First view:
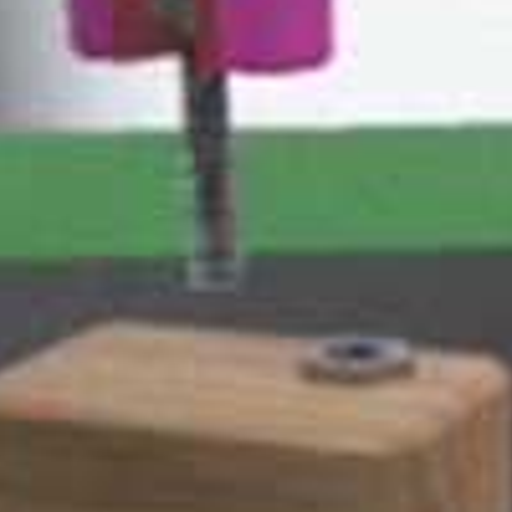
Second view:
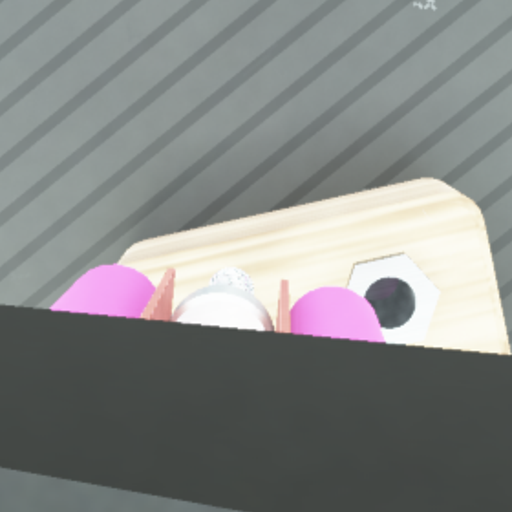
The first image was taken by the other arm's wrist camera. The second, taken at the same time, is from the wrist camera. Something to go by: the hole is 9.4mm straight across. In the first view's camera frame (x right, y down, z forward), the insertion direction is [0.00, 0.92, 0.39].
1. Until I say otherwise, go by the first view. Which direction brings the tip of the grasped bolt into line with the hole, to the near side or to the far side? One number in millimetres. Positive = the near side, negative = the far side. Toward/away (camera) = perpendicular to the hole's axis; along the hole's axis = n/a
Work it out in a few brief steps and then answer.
The first view: tip at (216,281), hole at (354,352)
The second view: tip at (231,289), hole at (389,302)
Let g be the gap along the axis, d the offset away from the first view's camera, and s the offset to the right in the first view
s ≈ -19.6 mm
In the first view it looks 10.9 mm out along the axis: 0.97 g + 0.26 d + 0.01 s = 10.9
In the second view it looks -15.0 mm out along the axis: 0.22 g - 0.97 d - 0.14 s = -15.0
Solving: g = 6.2 mm, d = 19.7 mm
Final answer: 19.7
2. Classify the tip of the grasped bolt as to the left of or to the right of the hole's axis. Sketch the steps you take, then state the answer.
Tip at (216,281), hole at (354,352)
Gap along the axis ≈ 6.1 mm
Pushed straight in, it lands at (218,321)
Its miss has a component of 134.8 px left
Scale that way ≈ 6.86 px/mm
Offset = 134.8 / 6.86 = 19.7 mm
Final answer: Left
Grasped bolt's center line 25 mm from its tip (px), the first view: (206,110)
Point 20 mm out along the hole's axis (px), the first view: (351,212)
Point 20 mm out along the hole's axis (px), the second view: (403,326)
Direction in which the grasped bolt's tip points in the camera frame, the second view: [0.00, -0.13, 0.99]
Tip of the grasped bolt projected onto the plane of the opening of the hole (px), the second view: (232,283)
